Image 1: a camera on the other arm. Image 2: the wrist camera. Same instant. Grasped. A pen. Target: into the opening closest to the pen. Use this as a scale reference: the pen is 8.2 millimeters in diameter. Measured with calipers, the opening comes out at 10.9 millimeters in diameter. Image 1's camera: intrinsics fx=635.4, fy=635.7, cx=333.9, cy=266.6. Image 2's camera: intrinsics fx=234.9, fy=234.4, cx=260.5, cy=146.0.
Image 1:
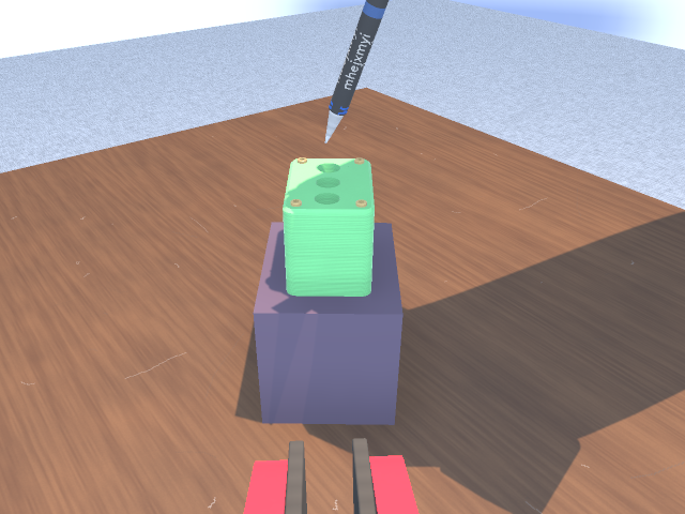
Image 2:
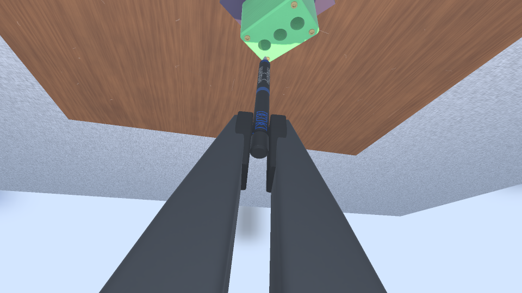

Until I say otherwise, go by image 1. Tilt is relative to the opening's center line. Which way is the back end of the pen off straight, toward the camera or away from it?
Toward the camera, by 12.1°.

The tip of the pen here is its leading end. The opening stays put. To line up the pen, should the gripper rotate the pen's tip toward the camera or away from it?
Rotate the tip 12.1° toward the camera.

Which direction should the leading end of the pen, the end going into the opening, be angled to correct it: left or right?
right

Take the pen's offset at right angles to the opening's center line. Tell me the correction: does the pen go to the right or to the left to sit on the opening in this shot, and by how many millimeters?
To the right, 1.3 millimeters
